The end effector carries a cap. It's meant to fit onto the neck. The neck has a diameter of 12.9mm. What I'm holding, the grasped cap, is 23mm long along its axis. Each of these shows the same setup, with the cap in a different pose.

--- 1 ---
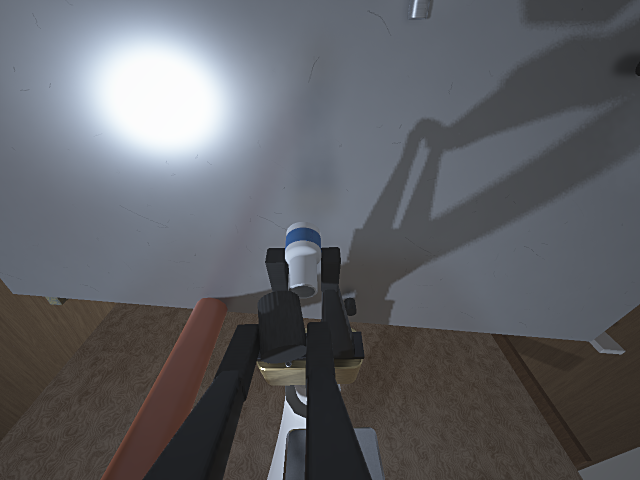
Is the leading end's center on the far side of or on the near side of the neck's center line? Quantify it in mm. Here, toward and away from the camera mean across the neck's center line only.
far side, 6 mm
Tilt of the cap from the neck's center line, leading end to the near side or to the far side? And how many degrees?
far side, 3°
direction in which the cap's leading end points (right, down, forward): [-0.21, -0.73, 0.65]

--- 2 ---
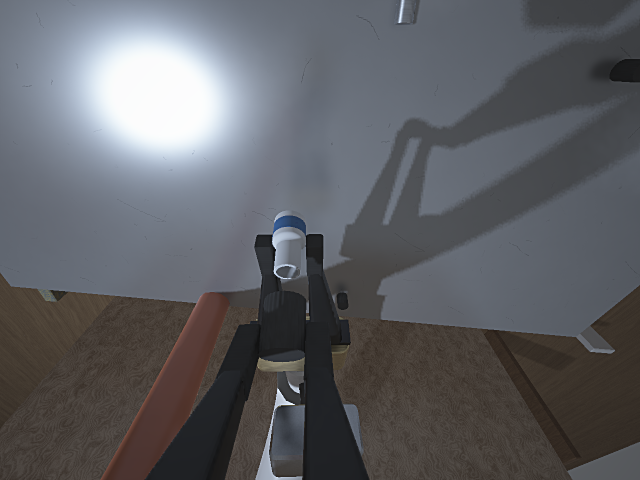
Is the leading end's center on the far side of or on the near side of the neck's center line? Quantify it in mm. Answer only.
0 mm
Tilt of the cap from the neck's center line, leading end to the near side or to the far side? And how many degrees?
0°
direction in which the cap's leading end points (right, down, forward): [-0.03, -0.76, 0.65]
